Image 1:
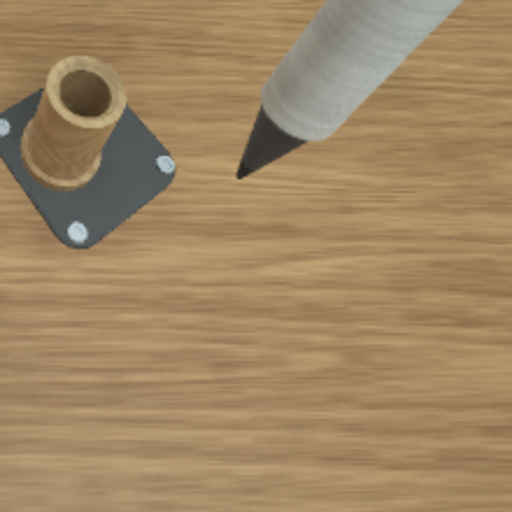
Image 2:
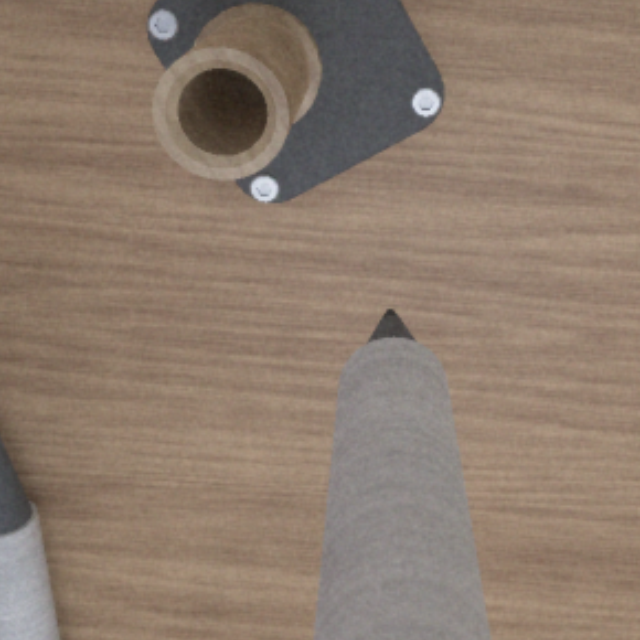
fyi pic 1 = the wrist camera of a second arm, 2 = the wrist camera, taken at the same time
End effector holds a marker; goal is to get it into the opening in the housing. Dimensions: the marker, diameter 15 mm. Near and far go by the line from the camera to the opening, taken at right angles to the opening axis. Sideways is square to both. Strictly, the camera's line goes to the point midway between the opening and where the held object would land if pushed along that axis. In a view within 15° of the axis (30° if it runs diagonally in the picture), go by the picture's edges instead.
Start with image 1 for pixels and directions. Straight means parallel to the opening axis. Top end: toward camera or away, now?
away

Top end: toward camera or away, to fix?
toward

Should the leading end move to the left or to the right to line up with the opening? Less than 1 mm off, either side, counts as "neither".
left

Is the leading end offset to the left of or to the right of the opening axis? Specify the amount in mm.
42.5 mm right
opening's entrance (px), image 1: (86, 90)
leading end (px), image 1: (238, 176)
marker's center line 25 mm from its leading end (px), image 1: (285, 122)
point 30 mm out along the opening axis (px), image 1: (112, 32)
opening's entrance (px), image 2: (220, 115)
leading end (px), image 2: (390, 312)
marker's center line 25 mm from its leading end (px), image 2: (392, 372)
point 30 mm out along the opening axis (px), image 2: (181, 164)
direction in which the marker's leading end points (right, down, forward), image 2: [-0.03, -0.19, 0.98]
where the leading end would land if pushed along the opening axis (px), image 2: (391, 284)
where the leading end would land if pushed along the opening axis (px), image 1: (220, 193)

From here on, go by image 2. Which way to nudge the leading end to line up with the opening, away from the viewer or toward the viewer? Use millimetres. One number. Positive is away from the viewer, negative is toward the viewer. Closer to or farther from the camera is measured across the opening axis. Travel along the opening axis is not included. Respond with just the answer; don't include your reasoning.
-21.2

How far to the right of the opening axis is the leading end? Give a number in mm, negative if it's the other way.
+36.9

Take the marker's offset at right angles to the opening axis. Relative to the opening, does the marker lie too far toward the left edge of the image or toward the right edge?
It lies too far toward the right edge.
